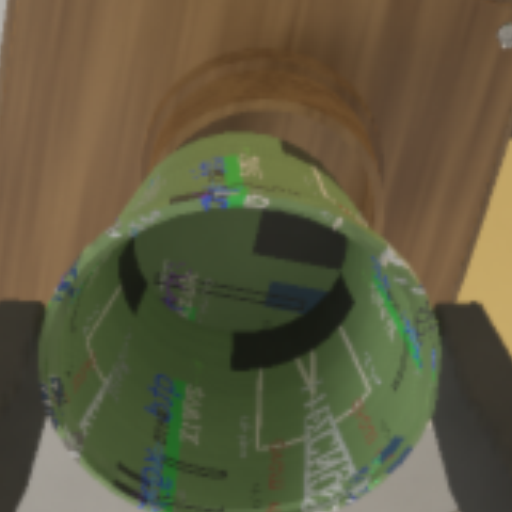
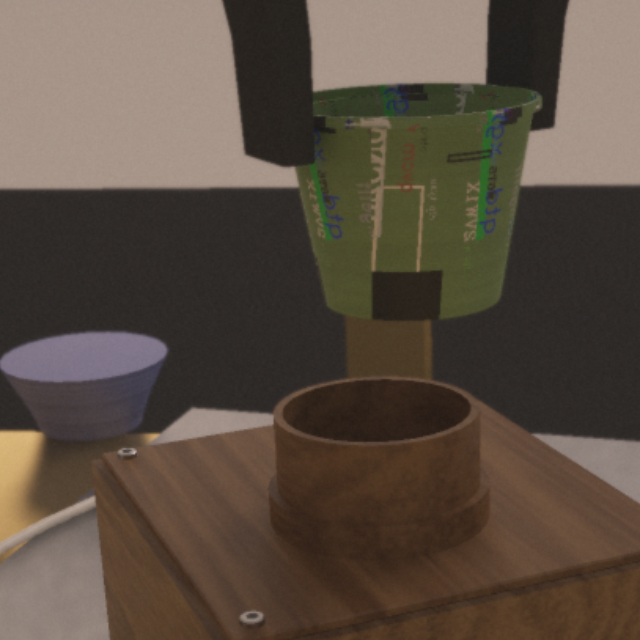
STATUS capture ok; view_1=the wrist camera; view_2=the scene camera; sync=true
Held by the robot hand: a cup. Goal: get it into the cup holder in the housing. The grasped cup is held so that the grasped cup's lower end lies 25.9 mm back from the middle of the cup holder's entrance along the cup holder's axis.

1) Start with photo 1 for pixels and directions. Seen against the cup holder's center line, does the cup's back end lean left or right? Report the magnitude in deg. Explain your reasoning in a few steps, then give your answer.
Leading end at [240, 237]
30 mm back along its center line: [240, 336]
If it were straight, that would be at [240, 335]
The difference has a component of 0.6 px left
At about 7.25 px/mm, that's 0.6 / 7.25 = 0.1 mm
Its back end leans asin(0.1 / 30) = 0° that way
Final answer: 0°
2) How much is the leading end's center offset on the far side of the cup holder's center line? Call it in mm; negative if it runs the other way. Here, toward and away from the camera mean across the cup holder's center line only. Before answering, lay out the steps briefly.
Photo 1: leading end at [240, 237], cup holder at [264, 213]
Photo 2: leading end at [412, 297], cup holder at [376, 408]
Let g be the gap along the axis, d the offset away from photo 1's camera, and s the offset to the right in photo 1
s ≈ -4.1 mm
In photo 1 it looks 3.7 mm out along the axis: 0.43 g + 0.9 d + 0.02 s = 3.7
In photo 2 it looks 23.0 mm out along the axis: 0.94 g + 0.27 d - 0.19 s = 23.0
Solving: g = 26.0 mm, d = -8.2 mm
Final answer: -8.2
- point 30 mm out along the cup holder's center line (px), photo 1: [267, 294]
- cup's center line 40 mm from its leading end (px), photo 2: [407, 102]
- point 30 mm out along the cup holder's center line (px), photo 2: [372, 274]
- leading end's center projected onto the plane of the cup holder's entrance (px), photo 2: [414, 414]
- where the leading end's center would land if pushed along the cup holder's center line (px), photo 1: [240, 173]
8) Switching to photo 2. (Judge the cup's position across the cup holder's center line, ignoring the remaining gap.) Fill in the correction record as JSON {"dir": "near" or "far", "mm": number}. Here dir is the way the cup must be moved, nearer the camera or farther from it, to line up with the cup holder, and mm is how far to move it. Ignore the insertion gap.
{"dir": "far", "mm": 4.2}
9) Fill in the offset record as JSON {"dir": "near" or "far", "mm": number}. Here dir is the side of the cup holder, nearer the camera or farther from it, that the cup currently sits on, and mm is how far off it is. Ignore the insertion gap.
{"dir": "near", "mm": 4.2}
